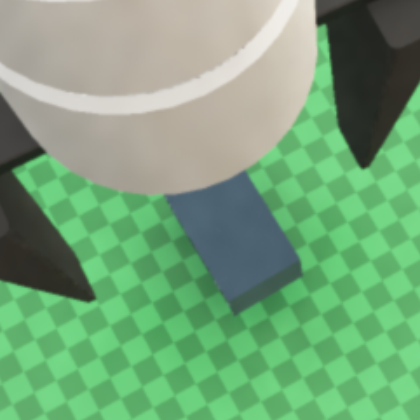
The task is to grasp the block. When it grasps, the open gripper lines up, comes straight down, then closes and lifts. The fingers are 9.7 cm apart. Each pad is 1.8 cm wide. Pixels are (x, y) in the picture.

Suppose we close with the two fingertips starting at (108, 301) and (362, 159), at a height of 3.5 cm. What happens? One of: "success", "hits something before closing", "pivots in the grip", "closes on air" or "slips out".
closes on air
